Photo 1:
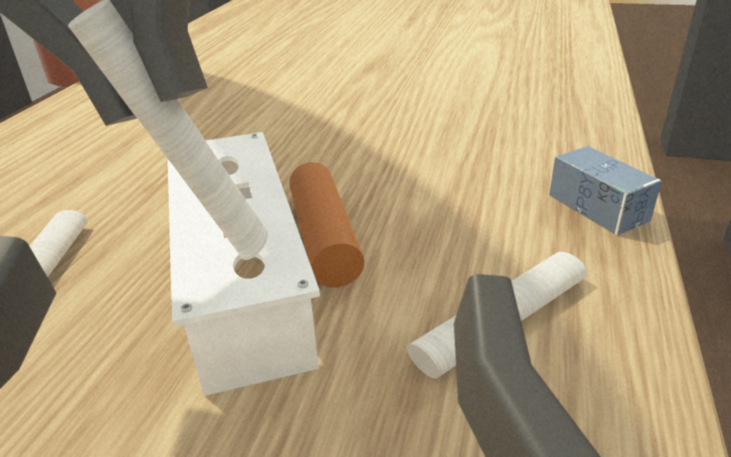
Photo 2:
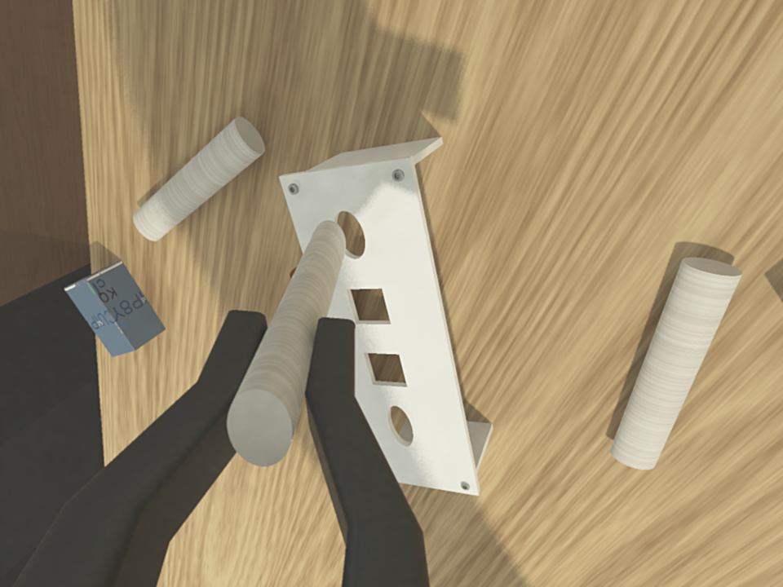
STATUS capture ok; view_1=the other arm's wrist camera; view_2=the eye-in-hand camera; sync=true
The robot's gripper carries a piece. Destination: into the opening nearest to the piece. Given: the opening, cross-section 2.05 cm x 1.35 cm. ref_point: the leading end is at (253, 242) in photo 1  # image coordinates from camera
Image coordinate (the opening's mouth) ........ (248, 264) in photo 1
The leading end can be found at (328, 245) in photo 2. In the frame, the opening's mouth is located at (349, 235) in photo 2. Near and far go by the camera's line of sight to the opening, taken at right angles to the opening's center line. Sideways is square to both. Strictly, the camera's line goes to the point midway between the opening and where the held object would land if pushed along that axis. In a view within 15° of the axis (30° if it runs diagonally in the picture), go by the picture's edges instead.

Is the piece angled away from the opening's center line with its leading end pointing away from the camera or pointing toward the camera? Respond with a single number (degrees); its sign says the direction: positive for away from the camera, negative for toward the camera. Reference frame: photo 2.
19
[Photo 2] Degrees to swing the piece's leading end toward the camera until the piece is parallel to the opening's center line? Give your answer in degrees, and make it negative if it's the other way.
19
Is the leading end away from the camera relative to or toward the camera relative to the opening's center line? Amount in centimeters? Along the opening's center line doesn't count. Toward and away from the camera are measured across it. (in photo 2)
away, 0.3 cm
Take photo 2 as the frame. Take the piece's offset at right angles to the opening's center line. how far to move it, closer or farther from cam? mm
closer, 3 mm
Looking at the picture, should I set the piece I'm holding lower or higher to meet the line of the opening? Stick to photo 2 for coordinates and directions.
lower
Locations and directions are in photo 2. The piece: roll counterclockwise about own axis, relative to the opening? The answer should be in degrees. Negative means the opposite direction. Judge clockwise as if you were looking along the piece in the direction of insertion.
-17
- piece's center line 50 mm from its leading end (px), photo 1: (185, 147)
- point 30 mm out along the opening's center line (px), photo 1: (237, 204)
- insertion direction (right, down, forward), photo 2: [0.39, -0.46, 0.80]
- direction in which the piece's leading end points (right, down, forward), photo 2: [0.03, -0.44, 0.90]
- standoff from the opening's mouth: 1.1 cm
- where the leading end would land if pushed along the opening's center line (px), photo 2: (341, 235)
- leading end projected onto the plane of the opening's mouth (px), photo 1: (257, 263)
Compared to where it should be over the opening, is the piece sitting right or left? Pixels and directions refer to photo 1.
right
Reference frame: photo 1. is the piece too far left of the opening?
no
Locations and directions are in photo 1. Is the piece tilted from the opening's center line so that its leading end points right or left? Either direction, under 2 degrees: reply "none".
right
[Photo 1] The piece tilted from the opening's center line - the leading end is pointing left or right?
right
